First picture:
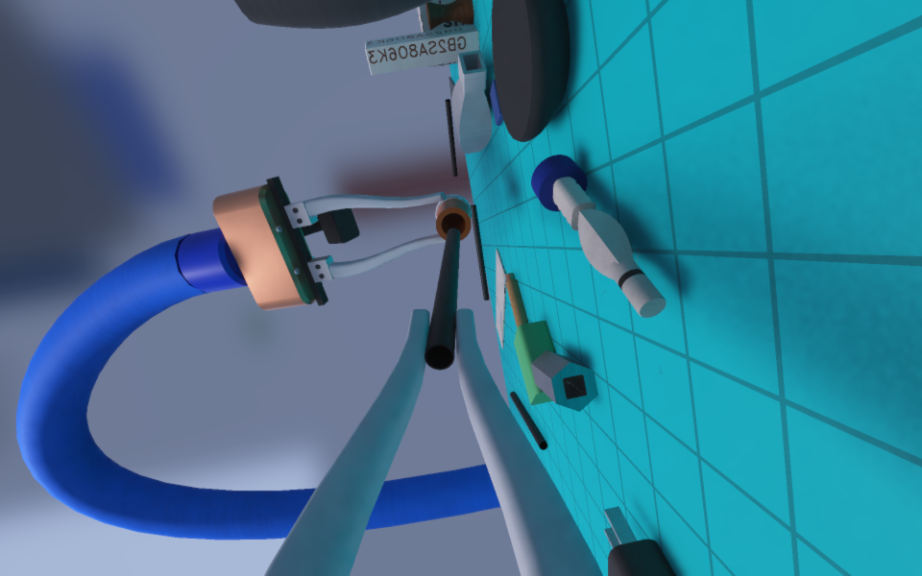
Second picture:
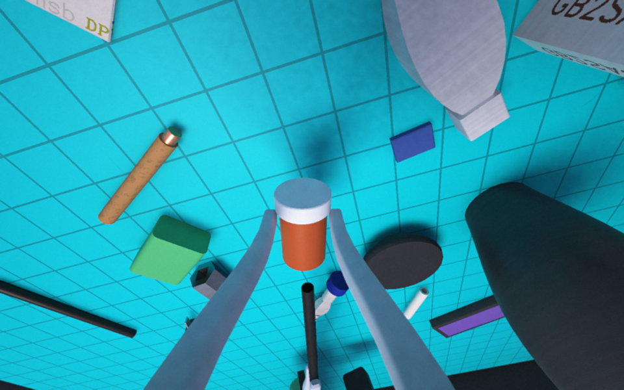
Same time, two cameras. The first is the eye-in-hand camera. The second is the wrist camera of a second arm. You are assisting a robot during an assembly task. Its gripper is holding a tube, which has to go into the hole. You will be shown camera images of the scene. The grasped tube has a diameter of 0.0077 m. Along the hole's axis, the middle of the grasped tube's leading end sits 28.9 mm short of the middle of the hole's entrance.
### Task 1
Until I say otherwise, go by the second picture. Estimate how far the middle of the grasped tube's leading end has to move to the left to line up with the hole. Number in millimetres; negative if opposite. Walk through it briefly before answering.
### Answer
Tip at (307, 287), hole at (304, 253)
Gap along the axis ≈ 28.9 mm
Pushed straight in, it lands at (307, 253)
Its miss has a component of 3.1 px to the right
Scale that way ≈ 1.9 px/mm
Offset = 3.1 / 1.9 = 1.6 mm
Answer: 1.6
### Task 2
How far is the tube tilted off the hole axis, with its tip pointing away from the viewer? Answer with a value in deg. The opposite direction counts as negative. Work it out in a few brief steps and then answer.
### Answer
Tip at (307, 287)
50 mm back along its center line: (310, 334)
If it were straight, that would be at (308, 332)
The difference has a component of 1.4 px toward the viewer
At about 1.43 px/mm, that's 1.4 / 1.43 = 1.0 mm
Its rear end leans asin(1.0 / 50) = 1° that way, so its tip points away from the viewer
Answer: 1
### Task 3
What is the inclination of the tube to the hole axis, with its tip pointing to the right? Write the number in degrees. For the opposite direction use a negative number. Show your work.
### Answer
Tip at (307, 287)
50 mm back along its center line: (310, 334)
If it were straight, that would be at (308, 332)
The difference has a component of 2.7 px to the right
At about 1.44 px/mm, that's 2.7 / 1.44 = 1.9 mm
Its rear end leans asin(1.9 / 50) = 2° that way, so its tip points to the left
Answer: -2
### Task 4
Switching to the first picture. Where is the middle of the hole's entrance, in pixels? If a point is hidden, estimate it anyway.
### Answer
(453, 225)
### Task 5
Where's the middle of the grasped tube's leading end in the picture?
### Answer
(453, 234)
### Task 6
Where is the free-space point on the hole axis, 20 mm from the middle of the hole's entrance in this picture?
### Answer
(453, 233)
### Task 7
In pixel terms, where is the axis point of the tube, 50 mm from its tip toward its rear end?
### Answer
(450, 260)
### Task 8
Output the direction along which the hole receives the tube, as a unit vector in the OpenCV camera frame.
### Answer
[-0.02, -0.39, 0.92]
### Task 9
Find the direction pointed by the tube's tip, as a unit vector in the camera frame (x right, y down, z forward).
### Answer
[0.01, -0.36, 0.93]
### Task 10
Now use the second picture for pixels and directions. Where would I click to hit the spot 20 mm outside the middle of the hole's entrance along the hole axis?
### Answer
(304, 278)
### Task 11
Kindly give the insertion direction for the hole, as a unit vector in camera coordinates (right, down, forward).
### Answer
[0.00, -0.83, -0.56]
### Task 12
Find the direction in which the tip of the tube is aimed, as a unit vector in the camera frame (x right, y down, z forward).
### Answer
[-0.04, -0.84, -0.55]
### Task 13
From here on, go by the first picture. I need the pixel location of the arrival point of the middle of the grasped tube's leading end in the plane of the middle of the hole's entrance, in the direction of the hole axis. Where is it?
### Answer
(453, 222)
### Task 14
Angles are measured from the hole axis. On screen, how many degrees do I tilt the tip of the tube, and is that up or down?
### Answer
2°, up
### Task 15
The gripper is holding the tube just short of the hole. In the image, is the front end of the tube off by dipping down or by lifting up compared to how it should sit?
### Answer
down
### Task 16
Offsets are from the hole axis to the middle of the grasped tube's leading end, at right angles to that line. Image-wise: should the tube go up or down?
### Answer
Down
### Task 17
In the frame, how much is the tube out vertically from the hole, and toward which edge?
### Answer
1.7 mm, toward the top edge
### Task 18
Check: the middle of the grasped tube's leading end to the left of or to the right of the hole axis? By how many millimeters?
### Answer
Right, 0.1 mm
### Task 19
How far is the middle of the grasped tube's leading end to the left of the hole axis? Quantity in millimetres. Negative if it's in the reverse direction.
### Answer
-0.1
